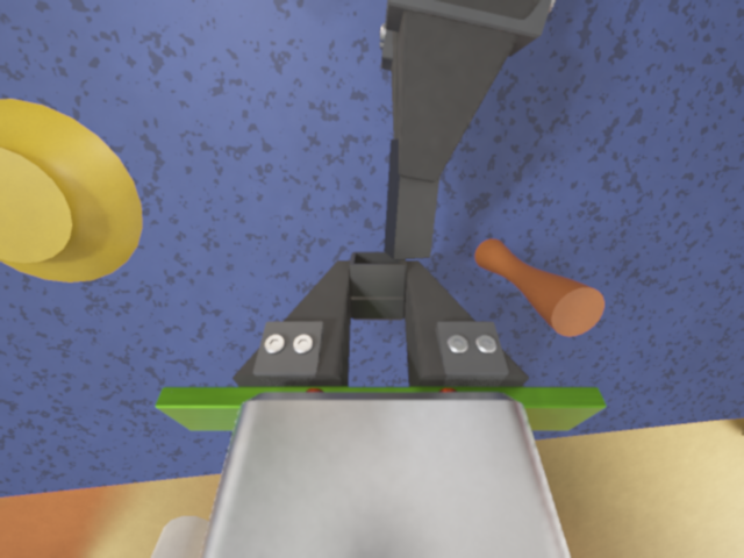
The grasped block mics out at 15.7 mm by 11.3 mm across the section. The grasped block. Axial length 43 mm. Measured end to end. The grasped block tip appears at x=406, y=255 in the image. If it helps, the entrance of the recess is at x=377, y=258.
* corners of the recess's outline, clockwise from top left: x=355, y=252, x=399, y=252, x=402, y=263, x=353, y=263
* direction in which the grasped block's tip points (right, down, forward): [-0.04, 0.93, 0.37]
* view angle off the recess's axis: 72°
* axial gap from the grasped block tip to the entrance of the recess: 1 mm
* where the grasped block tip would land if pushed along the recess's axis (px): x=406, y=256
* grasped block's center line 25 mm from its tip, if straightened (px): x=409, y=191
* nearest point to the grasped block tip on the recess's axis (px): x=377, y=256

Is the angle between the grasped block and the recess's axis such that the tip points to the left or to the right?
left

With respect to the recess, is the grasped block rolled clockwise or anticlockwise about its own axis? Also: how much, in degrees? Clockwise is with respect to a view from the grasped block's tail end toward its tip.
anticlockwise, 18°

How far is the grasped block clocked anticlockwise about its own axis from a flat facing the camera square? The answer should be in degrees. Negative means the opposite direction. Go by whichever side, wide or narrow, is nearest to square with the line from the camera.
25

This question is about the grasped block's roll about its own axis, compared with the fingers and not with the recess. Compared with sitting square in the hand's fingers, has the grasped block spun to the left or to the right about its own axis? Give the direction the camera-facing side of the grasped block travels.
right
